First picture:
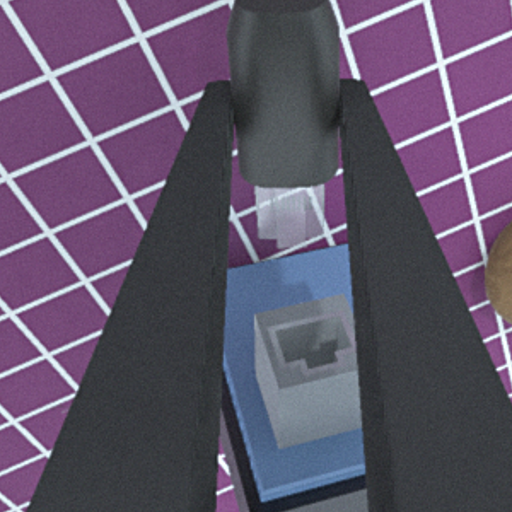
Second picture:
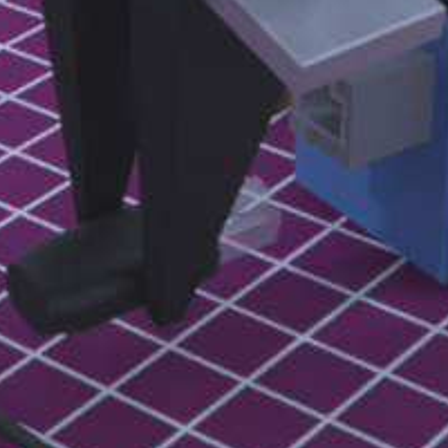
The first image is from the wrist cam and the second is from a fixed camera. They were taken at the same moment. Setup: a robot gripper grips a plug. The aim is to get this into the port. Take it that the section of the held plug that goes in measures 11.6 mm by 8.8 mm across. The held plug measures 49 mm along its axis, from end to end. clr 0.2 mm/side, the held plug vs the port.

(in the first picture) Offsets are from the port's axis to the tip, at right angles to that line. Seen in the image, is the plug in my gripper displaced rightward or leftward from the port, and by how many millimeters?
Leftward, 4 mm
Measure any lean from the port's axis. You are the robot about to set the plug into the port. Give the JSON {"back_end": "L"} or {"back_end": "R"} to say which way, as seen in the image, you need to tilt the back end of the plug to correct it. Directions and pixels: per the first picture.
{"back_end": "R"}
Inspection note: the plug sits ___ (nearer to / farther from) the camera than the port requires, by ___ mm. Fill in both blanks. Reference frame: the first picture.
Farther from, 16 mm
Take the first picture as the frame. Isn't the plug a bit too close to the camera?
No
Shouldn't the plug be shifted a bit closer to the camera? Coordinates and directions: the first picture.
Yes
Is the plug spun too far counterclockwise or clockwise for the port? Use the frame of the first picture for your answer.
Clockwise
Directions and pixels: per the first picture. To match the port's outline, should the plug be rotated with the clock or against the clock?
against
